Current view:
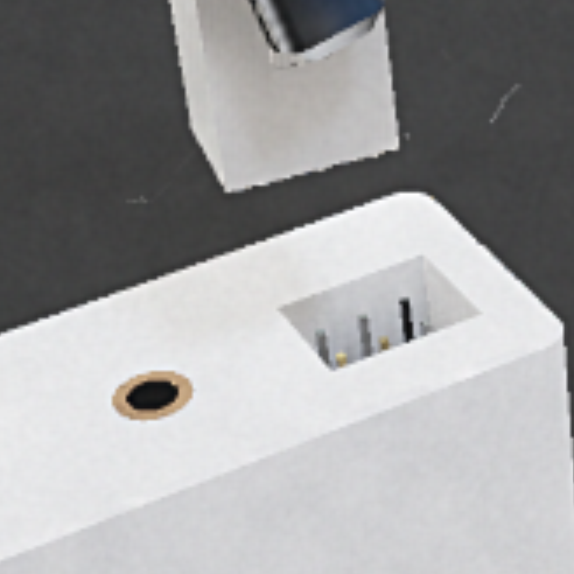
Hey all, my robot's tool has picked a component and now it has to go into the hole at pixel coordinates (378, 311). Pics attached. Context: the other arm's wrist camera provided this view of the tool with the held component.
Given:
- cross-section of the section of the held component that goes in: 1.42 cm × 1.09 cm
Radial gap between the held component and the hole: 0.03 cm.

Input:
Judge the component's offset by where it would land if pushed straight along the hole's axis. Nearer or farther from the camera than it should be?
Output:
nearer

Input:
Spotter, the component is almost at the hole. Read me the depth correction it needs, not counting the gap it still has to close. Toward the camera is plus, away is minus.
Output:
-9 mm

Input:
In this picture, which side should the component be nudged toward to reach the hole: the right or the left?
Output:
It should be nudged toward the right.

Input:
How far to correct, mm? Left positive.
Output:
-5 mm

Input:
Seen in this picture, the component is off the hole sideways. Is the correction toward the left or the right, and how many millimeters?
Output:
Toward the right, 5 mm

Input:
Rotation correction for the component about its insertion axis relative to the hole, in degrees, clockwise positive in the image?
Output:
-8
